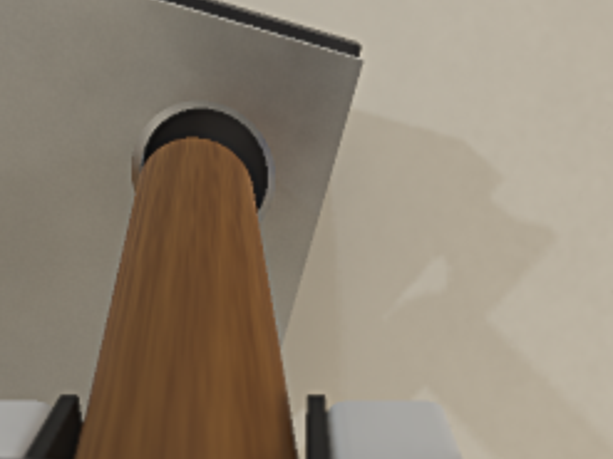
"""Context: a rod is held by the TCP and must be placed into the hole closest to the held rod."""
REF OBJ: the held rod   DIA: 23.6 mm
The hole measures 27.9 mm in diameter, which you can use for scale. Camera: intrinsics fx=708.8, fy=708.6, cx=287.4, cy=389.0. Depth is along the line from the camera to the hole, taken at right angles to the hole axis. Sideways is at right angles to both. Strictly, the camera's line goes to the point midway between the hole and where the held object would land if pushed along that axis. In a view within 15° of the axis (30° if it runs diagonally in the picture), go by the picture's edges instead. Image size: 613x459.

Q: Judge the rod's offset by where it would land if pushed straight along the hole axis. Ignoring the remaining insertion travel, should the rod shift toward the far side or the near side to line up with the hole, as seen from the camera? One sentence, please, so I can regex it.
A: It should shift toward the near side.
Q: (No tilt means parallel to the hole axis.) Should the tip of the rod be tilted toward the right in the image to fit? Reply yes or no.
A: yes
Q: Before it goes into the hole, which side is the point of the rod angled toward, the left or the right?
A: It's angled toward the left.
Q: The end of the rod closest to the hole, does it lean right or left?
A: It leans left.
